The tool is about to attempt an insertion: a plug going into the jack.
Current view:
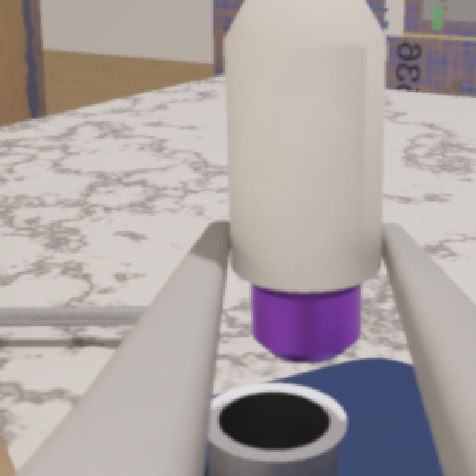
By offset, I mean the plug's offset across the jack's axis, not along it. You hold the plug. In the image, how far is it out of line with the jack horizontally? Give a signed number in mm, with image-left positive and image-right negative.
-4.9 mm
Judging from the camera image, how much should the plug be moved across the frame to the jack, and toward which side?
4.9 mm toward the left
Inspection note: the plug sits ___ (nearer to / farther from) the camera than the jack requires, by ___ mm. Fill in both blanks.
Farther from, 2.0 mm
